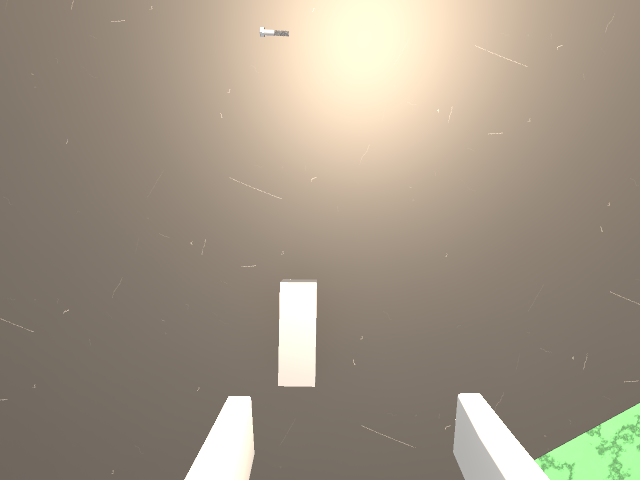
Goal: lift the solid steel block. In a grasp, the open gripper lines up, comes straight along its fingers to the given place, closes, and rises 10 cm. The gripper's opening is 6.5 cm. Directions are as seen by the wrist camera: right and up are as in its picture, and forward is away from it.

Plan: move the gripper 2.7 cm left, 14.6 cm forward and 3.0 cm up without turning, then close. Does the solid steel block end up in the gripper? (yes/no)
yes

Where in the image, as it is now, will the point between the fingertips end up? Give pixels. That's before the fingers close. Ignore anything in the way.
[297, 283]

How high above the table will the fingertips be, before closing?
2.2 cm
